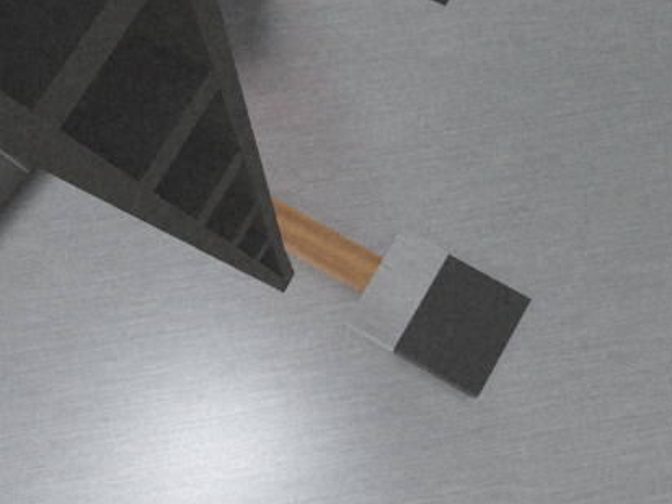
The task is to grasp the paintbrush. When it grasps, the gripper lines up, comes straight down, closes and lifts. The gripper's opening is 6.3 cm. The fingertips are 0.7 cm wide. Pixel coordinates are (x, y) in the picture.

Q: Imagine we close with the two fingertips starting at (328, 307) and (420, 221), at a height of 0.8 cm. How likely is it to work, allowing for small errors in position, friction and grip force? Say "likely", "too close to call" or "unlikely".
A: likely
